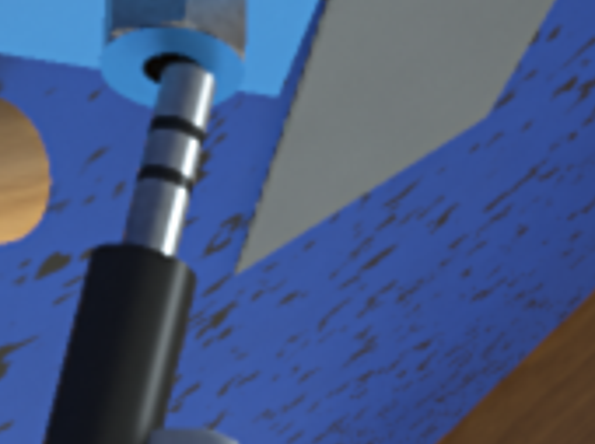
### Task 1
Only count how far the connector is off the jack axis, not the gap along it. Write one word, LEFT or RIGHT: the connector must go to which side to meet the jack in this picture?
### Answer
LEFT
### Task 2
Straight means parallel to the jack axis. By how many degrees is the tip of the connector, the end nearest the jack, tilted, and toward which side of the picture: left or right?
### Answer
10° to the right
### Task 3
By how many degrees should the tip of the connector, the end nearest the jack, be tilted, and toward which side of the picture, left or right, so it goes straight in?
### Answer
10° to the left
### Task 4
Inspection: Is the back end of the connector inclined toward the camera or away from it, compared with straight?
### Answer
The back end is inclined 2° away from the camera.
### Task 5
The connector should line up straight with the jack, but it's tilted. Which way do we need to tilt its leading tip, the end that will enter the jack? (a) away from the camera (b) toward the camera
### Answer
a
